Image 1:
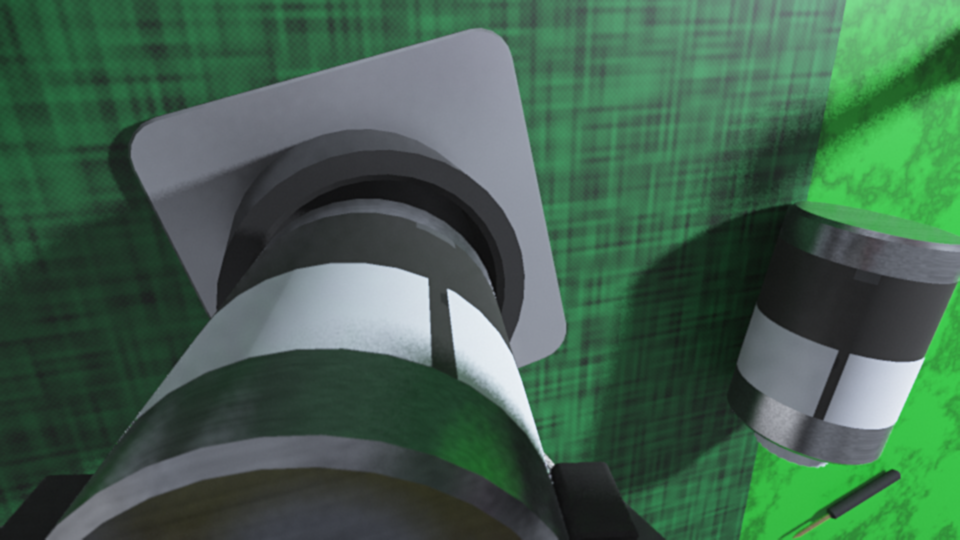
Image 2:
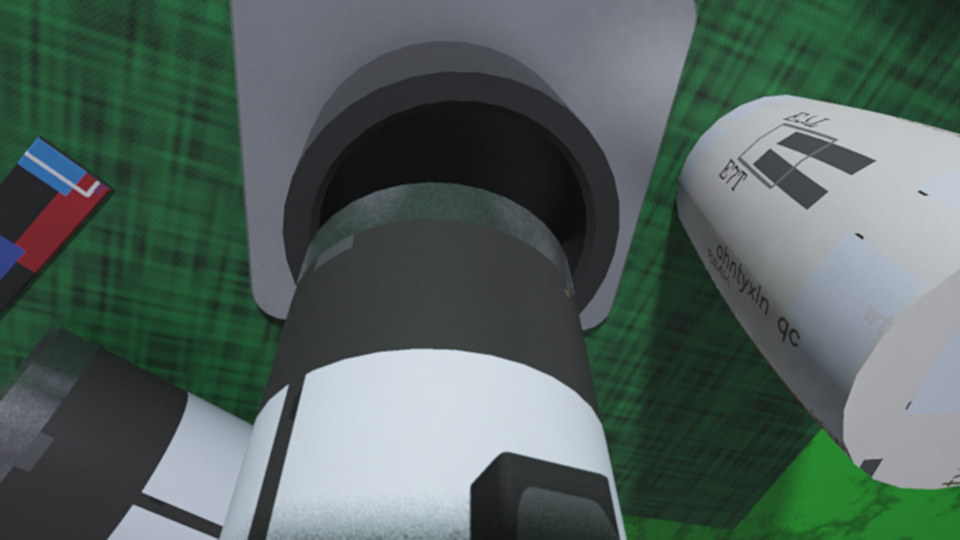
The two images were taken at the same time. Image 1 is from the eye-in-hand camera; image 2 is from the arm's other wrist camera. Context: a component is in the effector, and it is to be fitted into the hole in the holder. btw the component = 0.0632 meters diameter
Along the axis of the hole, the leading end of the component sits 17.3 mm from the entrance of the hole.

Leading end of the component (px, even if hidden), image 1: (373, 316)
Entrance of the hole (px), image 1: (382, 302)
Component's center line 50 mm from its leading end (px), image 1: (353, 436)
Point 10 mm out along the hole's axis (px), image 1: (388, 317)
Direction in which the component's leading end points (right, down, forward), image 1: [-0.10, -0.36, 0.93]
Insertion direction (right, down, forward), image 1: [-0.30, -0.36, 0.88]
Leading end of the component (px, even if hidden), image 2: (438, 288)
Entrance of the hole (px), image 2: (456, 243)
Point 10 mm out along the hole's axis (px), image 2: (460, 262)
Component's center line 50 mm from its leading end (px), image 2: (430, 483)
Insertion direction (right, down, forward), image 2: [-0.12, -0.51, 0.85]
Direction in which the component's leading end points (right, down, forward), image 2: [-0.03, -0.67, 0.75]
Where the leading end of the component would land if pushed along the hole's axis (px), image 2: (434, 253)
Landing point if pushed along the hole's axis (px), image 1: (365, 290)
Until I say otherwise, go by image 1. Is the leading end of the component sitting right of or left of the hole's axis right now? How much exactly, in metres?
Left, 0.0035 m
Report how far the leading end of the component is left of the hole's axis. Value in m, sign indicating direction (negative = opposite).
0.0035
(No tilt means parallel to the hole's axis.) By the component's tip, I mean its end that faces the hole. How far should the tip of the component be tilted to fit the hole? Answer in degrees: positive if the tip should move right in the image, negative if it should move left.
-11°
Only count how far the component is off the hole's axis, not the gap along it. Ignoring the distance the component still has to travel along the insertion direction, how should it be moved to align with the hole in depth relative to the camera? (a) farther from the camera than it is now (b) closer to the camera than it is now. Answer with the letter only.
a
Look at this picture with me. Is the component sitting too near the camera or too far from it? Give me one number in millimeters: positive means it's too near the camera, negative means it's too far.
+5.6 mm
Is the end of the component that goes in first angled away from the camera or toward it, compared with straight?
away
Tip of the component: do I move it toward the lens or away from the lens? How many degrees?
Toward the lens, 4°
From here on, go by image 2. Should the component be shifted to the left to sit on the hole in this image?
No
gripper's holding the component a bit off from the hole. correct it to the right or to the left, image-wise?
to the right
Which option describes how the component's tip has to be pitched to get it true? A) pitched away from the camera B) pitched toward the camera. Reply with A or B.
A
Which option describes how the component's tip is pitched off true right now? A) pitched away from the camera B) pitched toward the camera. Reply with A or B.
B
